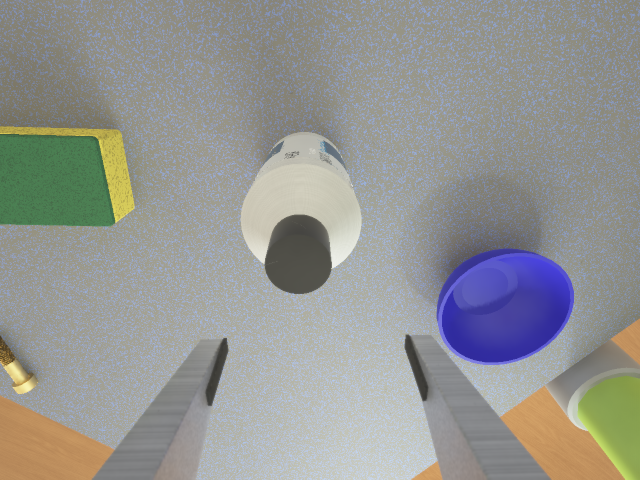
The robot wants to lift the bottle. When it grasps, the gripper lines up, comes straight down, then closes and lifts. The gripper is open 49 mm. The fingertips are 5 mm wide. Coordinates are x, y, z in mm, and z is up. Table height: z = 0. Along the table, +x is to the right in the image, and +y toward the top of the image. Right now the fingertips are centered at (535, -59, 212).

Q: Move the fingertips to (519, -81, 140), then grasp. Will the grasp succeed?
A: No

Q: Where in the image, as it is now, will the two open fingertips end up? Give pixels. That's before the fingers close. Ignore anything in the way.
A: (229, 280) and (332, 278)

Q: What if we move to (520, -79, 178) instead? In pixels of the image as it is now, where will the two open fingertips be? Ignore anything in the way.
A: (210, 324) and (338, 322)

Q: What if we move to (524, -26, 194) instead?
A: (187, 209) and (360, 207)
